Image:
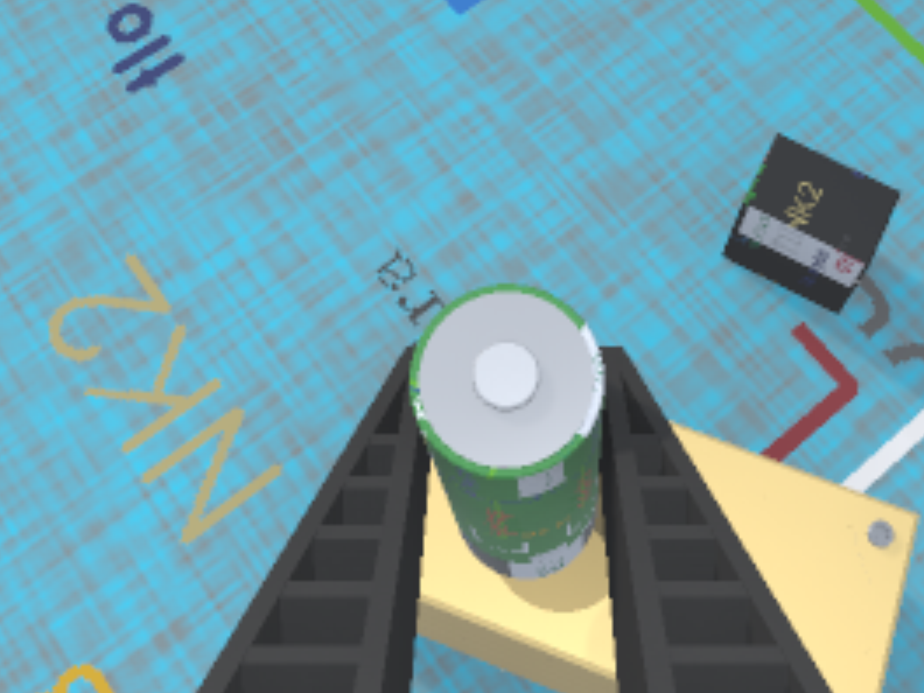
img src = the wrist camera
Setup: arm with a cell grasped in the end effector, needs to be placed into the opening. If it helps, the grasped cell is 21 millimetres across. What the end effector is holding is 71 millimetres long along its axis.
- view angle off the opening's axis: 12°
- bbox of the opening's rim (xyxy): [488, 459, 634, 612]
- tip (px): [526, 504]
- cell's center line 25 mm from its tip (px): [520, 467]
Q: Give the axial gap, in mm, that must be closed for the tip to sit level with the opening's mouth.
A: Can't tell exactly when looking along the axis: probably 6 to 31 mm. A look from the side would settle it.
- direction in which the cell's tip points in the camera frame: [0.04, 0.50, 0.86]
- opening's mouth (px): [561, 533]
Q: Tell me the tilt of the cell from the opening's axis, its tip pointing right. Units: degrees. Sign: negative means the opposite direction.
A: 4
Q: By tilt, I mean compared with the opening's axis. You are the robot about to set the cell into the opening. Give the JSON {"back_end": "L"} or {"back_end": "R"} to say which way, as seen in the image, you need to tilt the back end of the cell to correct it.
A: {"back_end": "R"}
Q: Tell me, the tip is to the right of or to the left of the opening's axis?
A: left
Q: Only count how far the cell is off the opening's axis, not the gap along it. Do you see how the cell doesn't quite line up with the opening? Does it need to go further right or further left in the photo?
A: It needs to go further right.
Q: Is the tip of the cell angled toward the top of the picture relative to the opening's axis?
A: yes
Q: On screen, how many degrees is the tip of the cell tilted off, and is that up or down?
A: 2°, up
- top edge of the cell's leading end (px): [525, 432]
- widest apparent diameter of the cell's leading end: 147 px
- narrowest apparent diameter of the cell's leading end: 141 px
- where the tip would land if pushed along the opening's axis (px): [522, 526]
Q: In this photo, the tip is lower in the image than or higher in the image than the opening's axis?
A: higher
